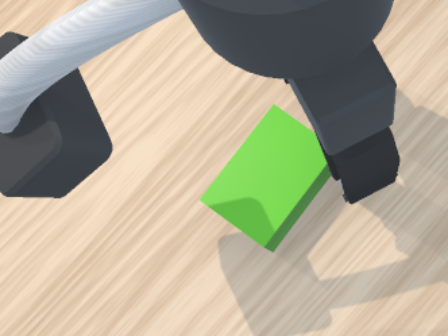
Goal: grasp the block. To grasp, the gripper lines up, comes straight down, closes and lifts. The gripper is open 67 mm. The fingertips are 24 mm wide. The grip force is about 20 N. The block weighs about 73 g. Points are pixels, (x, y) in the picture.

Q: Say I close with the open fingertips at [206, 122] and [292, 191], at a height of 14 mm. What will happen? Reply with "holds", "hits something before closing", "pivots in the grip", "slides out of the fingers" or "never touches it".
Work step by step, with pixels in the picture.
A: Way in: a finger hits the block at [304, 172].
Answer: hits something before closing
